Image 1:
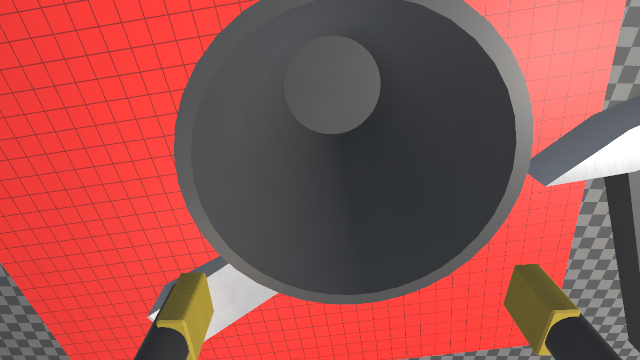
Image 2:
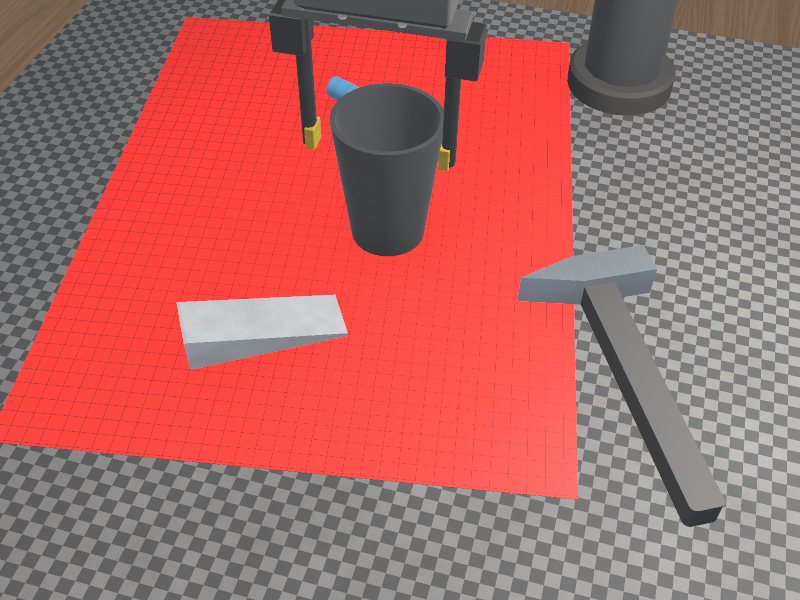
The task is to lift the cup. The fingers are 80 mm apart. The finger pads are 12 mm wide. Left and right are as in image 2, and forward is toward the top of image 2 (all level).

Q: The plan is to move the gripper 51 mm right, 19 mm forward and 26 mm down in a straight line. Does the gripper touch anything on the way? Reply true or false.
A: true
